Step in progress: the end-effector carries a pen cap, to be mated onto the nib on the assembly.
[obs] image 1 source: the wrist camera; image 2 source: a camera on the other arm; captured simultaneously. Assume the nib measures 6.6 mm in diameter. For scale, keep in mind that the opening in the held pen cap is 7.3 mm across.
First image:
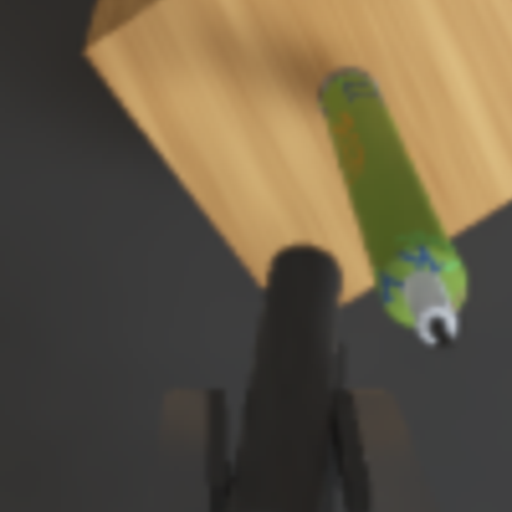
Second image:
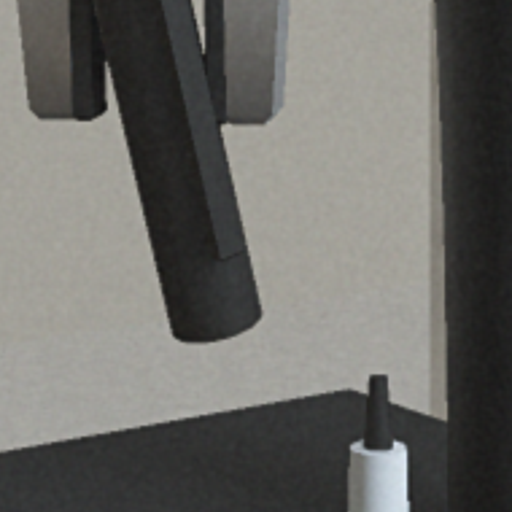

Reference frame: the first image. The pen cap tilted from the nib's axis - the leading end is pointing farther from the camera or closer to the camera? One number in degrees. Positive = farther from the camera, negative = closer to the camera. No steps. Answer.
-7
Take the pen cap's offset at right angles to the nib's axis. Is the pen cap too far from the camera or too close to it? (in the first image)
Too close to the camera, by 19.5 mm.
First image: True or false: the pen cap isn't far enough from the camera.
True
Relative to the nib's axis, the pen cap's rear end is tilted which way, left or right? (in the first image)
left
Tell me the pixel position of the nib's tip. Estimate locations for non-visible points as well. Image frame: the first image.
(447, 351)
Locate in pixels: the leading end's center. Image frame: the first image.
(305, 272)
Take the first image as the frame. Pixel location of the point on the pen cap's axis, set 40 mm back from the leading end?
(277, 490)
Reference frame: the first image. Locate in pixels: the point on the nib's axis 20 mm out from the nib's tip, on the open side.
(478, 433)
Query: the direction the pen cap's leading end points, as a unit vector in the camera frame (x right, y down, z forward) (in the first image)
[0.17, -0.41, 0.90]
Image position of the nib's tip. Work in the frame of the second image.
(378, 376)
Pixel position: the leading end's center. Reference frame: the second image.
(217, 325)
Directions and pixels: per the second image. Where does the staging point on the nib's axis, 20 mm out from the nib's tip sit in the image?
(378, 189)
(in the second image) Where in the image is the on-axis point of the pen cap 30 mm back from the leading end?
(160, 80)
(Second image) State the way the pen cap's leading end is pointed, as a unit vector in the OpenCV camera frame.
[0.21, 0.96, 0.18]
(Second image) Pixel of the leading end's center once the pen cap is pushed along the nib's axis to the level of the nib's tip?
(217, 337)
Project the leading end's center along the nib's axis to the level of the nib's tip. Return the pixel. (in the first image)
(304, 267)
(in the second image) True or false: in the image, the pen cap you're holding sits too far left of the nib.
True
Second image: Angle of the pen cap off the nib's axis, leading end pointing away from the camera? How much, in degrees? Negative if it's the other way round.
+8
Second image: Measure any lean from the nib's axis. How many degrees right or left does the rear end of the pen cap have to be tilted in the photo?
12° right.
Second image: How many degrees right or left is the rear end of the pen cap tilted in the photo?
12° left.
